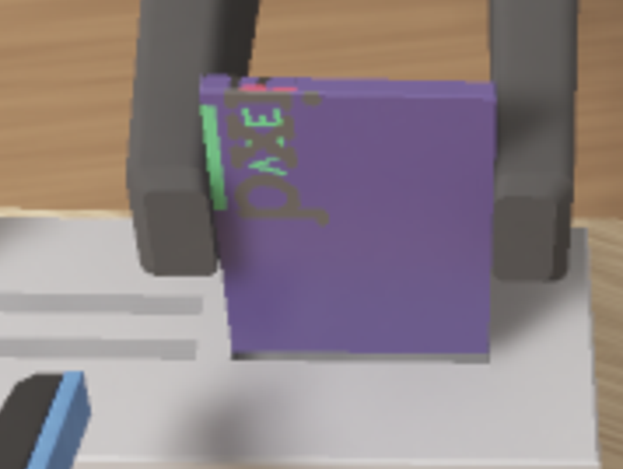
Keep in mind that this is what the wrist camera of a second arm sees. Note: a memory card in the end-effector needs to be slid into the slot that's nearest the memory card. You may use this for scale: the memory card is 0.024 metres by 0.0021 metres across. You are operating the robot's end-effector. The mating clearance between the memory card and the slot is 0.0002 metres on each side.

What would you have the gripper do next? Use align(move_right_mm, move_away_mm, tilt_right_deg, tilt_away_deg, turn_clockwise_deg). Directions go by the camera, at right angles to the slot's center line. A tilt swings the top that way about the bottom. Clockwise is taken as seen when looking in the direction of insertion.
align(0.0, 0.0, 0, 0, 0)
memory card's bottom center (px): (360, 345)
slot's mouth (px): (361, 351)
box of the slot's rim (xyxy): [229, 340, 490, 363]
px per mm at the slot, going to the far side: 7.9
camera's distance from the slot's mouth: 17.8 cm
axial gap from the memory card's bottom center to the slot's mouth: 0.9 mm
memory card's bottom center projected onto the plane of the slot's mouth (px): (361, 351)
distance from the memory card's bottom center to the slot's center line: 0.0 mm
